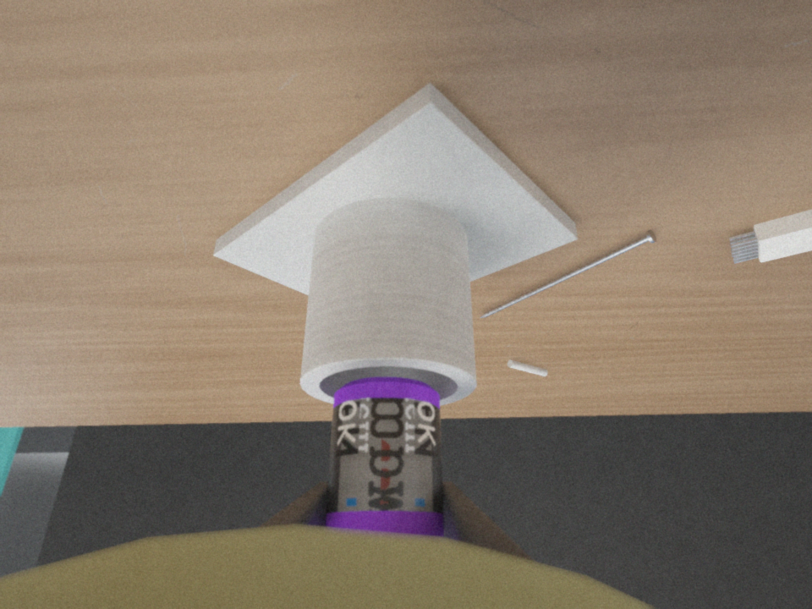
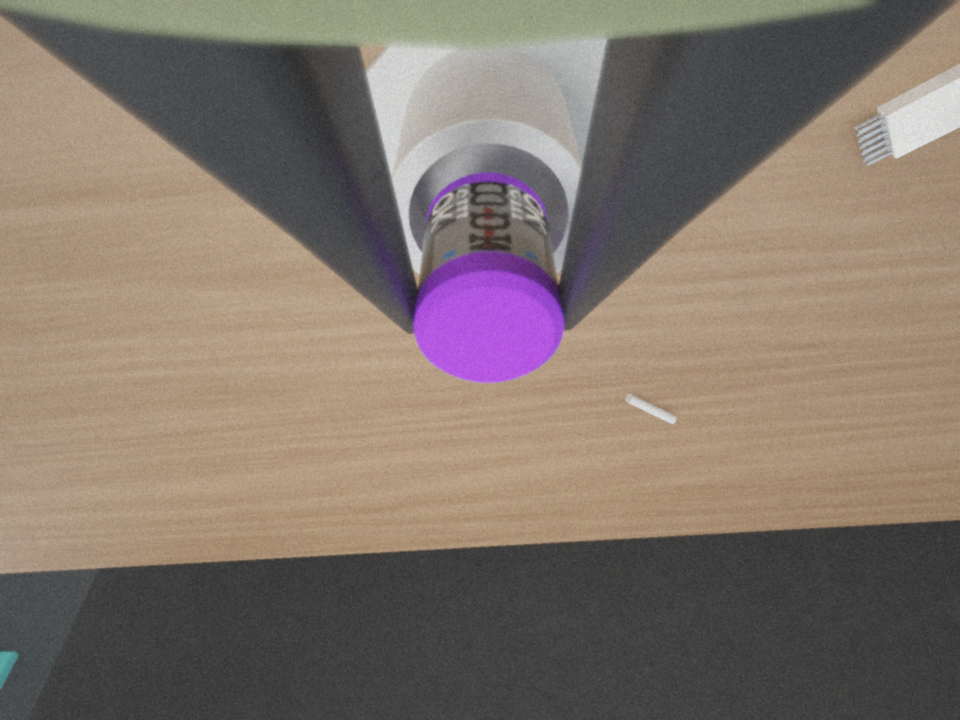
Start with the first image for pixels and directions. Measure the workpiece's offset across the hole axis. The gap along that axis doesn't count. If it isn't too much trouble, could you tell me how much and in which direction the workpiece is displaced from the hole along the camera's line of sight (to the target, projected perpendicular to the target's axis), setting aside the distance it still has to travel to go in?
1.2 mm away from the camera
